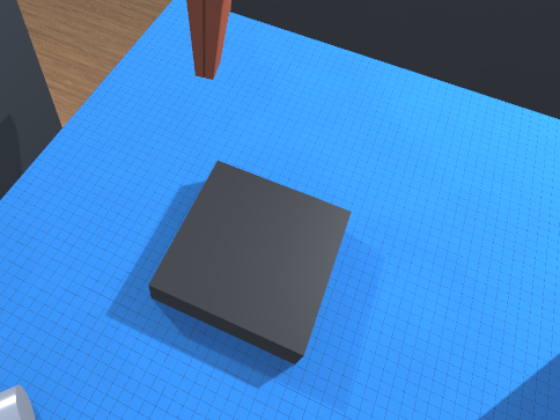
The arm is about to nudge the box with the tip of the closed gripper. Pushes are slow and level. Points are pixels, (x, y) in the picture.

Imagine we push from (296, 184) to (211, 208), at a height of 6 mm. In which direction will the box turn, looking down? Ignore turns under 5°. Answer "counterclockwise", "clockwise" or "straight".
counterclockwise
